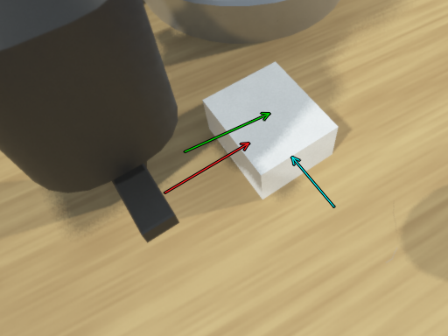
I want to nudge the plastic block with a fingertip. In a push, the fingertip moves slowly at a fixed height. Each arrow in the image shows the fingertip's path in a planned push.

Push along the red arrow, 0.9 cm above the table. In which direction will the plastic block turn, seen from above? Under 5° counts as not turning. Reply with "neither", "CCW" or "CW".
neither

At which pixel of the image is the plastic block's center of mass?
[269, 127]

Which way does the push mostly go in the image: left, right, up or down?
right

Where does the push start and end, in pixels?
From [164, 192] to [248, 143]
